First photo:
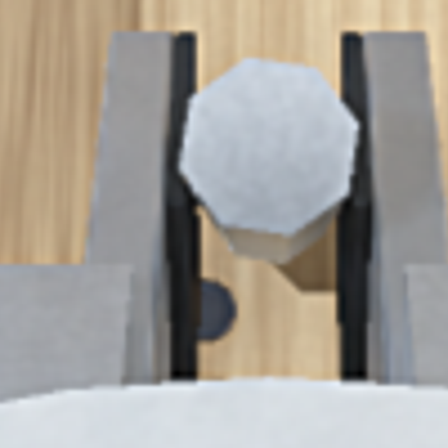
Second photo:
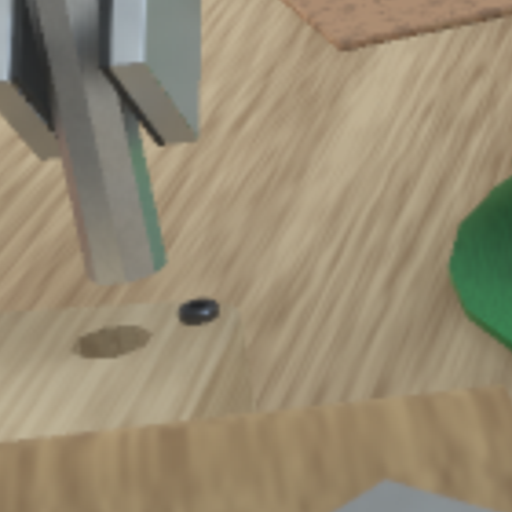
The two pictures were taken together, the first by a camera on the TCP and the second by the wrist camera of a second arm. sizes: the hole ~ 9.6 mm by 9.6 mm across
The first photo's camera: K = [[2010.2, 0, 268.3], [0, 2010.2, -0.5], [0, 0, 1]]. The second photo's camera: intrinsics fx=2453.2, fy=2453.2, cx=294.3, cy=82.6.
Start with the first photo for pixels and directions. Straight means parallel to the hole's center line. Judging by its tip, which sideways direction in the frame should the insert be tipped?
Right
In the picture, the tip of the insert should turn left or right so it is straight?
right
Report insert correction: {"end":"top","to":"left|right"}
{"end":"top","to":"left"}
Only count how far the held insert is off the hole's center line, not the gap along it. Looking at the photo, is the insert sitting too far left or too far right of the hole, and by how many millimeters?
Too far left, 4.1 mm
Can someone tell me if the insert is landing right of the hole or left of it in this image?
It's landing left of it.
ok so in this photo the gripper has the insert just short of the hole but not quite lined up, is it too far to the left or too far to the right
too far to the left
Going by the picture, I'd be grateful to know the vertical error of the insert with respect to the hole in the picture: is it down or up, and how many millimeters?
Up, 1.7 mm
